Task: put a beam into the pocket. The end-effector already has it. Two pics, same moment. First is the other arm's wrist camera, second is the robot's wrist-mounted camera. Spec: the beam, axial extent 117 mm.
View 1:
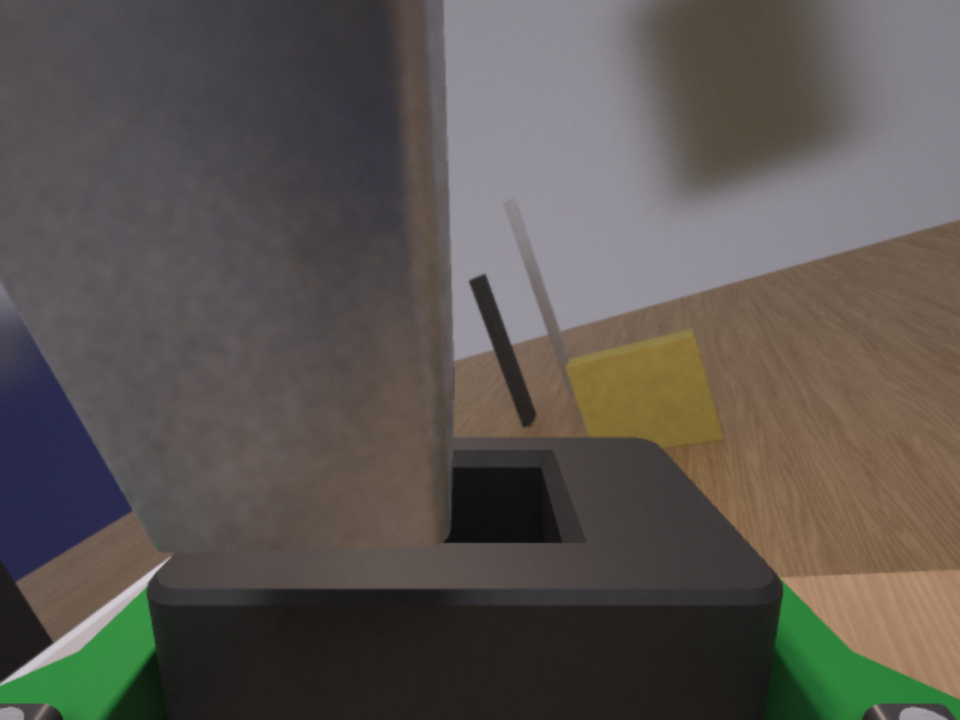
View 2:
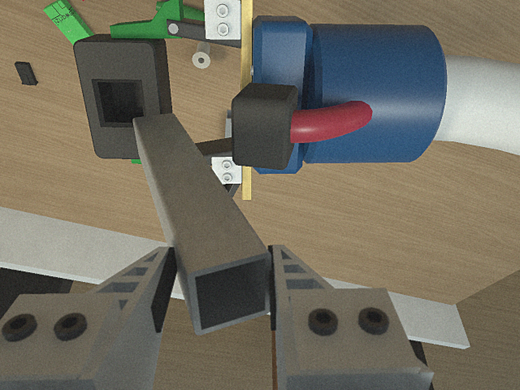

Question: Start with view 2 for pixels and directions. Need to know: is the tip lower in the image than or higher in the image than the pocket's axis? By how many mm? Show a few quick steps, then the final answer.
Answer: Tip at (156, 135), pocket at (120, 104)
Gap along the axis ≈ 14.3 mm
Pushed straight in, it lands at (163, 125)
Its miss has a component of 22.0 px down in the image
Scale that way ≈ 1.92 px/mm
Offset = 22.0 / 1.92 = 11.5 mm
Answer: 11.5 mm lower

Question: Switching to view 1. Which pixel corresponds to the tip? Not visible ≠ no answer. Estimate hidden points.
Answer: (331, 444)

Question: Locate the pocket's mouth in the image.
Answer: (471, 487)

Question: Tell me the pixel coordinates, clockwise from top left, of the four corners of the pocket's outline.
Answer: (403, 455), (541, 455), (564, 532), (374, 532)

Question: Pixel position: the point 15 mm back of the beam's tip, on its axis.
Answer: (295, 276)

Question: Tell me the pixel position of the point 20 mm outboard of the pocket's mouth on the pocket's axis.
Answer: (470, 334)

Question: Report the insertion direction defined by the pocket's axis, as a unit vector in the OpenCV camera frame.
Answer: [0.00, 0.98, 0.22]

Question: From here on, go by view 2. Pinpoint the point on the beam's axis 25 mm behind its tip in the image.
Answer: (165, 153)

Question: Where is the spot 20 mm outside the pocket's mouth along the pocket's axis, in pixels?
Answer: (107, 116)

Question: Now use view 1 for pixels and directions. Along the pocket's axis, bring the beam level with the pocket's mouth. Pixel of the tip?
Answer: (342, 594)
